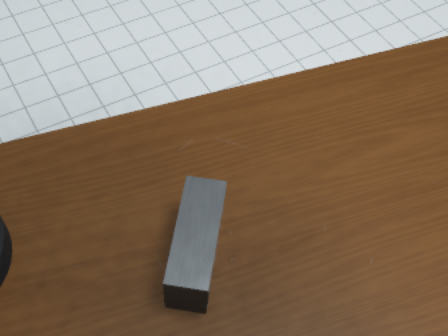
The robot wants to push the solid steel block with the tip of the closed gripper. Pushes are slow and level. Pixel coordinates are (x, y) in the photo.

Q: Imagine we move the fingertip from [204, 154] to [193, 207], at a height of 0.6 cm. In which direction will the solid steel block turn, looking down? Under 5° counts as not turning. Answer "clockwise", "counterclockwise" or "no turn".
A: no turn
